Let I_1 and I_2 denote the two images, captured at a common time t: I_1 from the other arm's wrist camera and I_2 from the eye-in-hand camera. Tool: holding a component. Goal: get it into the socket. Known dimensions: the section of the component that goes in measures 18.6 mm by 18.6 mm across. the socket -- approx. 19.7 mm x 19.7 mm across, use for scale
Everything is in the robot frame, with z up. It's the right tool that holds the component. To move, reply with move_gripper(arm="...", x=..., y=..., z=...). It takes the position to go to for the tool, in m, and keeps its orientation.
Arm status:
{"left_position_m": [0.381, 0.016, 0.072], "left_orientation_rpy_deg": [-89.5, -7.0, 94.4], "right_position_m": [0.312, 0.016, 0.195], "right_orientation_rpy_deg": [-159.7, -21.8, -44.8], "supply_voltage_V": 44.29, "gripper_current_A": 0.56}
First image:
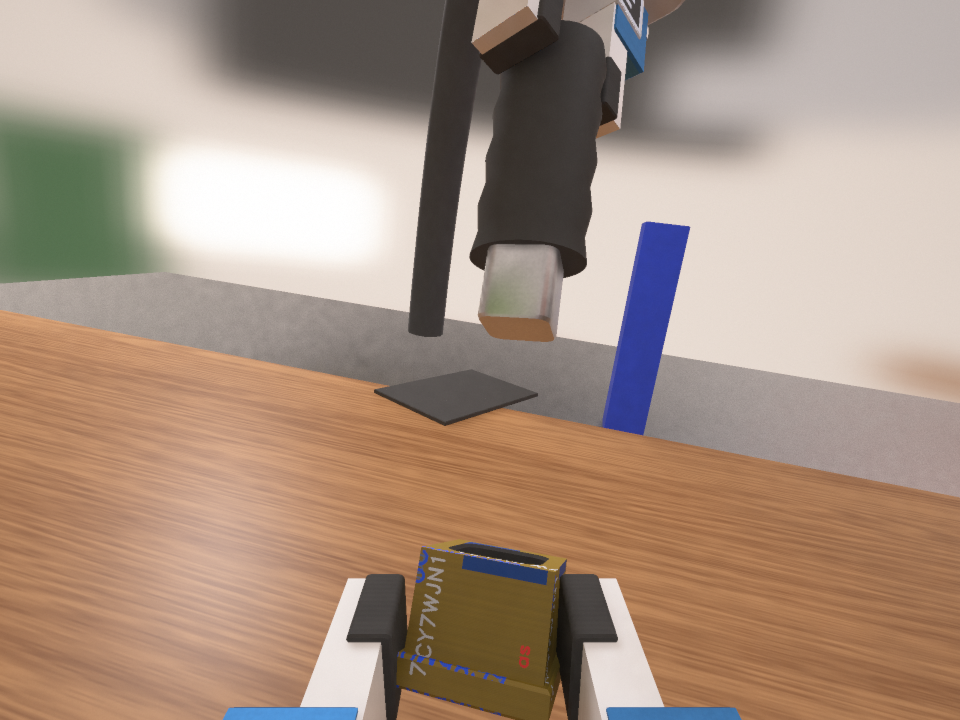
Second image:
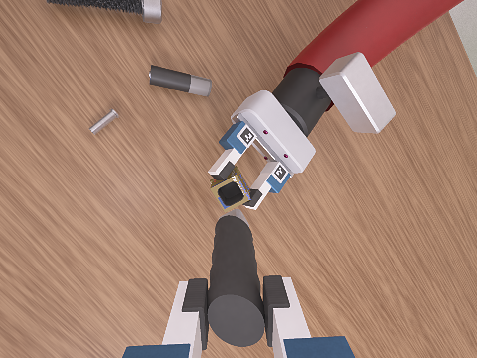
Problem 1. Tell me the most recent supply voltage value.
44.29 V
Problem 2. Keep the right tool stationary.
move_gripper(arm="right", x=0.312, y=0.016, z=0.195)
